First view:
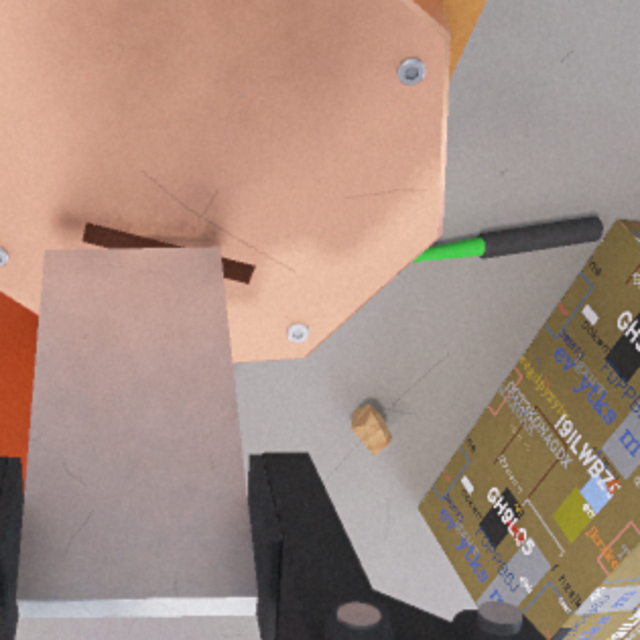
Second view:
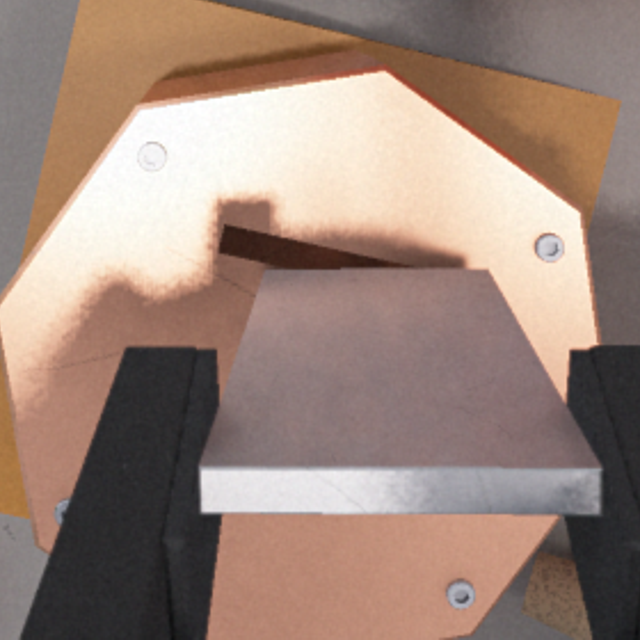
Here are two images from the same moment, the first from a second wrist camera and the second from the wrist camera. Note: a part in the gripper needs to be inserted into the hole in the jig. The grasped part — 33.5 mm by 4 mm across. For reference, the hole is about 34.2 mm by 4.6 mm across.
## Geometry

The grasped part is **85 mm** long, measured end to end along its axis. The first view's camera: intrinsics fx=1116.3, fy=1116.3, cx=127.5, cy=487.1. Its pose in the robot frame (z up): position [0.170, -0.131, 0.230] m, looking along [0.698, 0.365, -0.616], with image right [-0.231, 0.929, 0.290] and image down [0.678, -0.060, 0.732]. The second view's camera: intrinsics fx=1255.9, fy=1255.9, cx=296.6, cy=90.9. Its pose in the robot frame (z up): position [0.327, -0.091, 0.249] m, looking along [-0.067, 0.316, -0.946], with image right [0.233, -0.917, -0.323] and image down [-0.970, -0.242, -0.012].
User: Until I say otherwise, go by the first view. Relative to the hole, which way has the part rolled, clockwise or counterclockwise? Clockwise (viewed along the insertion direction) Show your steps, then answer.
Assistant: Across its tip, its midline runs from (45, 257) to (219, 255)
Matched to the hole, that would run from (46, 239) to (216, 273)
So it's rolled about 14° counterclockwise
Answer: Counterclockwise

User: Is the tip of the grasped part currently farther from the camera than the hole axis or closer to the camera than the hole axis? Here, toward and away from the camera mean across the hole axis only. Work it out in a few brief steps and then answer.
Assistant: The first view: tip at (132, 256), hole at (168, 253)
The second view: tip at (376, 281), hole at (329, 262)
Let g be the gap along the axis, d the offset away from the first view's camera, and s the offset to the right in the first view
s ≈ -6.9 mm
In the first view it looks 1.3 mm out along the axis: 0.54 g + 0.84 d + 0.02 s = 1.3
In the second view it looks 5.1 mm out along the axis: 0.23 g - 0.87 d - 0.43 s = 5.1
Solving: g = 4.6 mm, d = -1.2 mm
Answer: Closer

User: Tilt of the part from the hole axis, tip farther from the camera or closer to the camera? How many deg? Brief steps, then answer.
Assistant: If it were straight, the part would be seen about 33° from end-on
It's seen about 34° from end-on
Its back end leans 34 - 33 = 1° farther from the camera, so its tip points closer to the camera
Answer: 1° closer

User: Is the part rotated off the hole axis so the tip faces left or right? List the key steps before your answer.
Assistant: Tip at (132, 256)
50 mm back along its center line: (134, 436)
If it were straight, that would be at (105, 428)
The difference has a component of 30.4 px right
At about 6.22 px/mm, that's 30.4 / 6.22 = 4.9 mm
Its back end leans asin(4.9 / 50) = 6° that way, so its tip points left
Answer: Left

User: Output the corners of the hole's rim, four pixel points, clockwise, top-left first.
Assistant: (86, 222), (256, 265), (248, 284), (81, 241)

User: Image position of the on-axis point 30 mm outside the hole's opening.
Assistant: (158, 347)

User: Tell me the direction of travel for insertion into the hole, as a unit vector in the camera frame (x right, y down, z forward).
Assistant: [0.09, -0.70, 0.71]

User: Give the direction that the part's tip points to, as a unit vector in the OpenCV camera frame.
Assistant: [-0.01, -0.72, 0.69]

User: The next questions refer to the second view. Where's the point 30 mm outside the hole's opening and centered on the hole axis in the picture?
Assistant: (347, 313)

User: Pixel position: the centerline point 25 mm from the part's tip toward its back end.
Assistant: (380, 321)

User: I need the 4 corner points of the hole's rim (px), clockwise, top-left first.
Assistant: (224, 224), (439, 272), (432, 301), (217, 252)

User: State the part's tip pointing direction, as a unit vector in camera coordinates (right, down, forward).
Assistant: [0.04, -0.05, 1.00]

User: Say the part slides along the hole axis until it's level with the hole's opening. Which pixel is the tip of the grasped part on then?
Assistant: (372, 274)

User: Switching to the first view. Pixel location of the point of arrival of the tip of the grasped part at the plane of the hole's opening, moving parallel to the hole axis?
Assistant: (134, 243)
